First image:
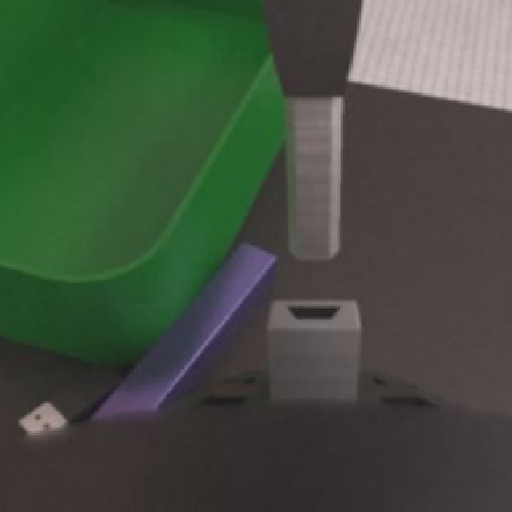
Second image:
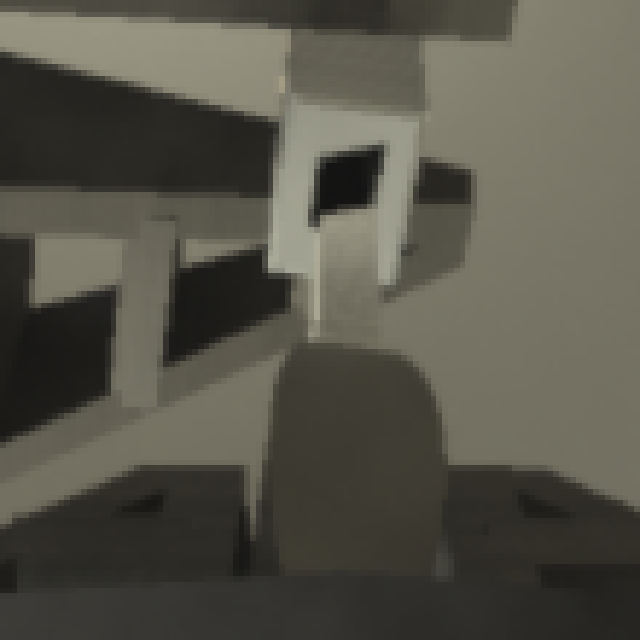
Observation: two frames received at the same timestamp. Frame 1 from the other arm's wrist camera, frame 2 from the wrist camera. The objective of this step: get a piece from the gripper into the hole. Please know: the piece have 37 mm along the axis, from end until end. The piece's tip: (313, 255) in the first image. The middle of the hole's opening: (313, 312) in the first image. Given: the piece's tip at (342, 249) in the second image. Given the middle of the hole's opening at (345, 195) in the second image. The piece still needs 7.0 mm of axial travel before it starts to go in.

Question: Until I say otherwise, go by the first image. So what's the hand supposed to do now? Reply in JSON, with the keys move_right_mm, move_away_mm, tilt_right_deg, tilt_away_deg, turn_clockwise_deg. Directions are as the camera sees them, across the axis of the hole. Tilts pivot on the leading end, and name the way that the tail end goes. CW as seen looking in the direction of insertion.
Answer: {"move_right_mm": 0.0, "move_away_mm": 0.2, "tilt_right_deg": 0, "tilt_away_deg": 0, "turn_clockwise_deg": 0}
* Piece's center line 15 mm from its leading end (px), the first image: (313, 103)
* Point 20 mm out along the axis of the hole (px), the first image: (313, 126)
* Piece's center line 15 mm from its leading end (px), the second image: (342, 389)
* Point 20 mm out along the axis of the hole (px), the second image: (345, 369)
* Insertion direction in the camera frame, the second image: [0.00, -0.56, 0.83]
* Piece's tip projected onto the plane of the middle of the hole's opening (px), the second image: (342, 194)
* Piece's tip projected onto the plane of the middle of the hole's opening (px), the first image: (313, 313)
